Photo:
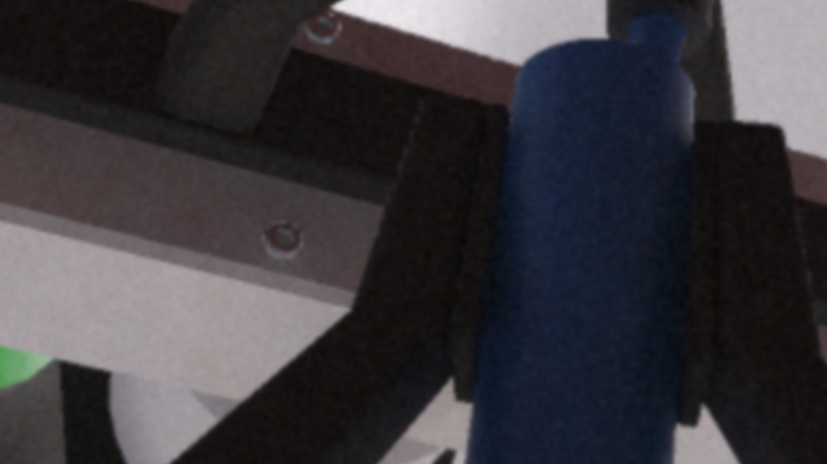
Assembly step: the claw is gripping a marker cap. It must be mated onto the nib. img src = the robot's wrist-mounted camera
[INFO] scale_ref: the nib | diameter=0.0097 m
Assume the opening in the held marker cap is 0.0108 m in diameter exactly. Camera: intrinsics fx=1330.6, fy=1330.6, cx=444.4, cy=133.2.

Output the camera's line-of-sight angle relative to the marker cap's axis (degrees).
56.5°
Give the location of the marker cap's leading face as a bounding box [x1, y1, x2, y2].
[516, 35, 693, 133]
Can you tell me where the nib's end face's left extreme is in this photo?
(636, 84)
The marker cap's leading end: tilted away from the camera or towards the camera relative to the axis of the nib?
away
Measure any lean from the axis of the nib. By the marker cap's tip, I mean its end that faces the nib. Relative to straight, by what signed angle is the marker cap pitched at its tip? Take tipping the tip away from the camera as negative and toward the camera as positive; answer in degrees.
-1.8°
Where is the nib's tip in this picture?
(653, 86)
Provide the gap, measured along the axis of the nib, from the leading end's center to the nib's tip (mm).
0.4 mm
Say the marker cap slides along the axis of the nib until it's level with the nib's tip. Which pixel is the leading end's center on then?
(604, 83)
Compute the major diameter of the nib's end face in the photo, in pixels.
36 px
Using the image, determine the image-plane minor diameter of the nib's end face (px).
18 px
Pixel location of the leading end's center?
(604, 87)
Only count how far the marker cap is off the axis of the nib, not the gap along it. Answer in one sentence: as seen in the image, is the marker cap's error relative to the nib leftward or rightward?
Its error is leftward.
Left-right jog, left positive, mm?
-4.0 mm
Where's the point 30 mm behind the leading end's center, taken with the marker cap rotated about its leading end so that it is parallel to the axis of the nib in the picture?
(574, 441)
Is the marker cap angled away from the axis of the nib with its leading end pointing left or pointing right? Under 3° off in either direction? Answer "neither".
neither
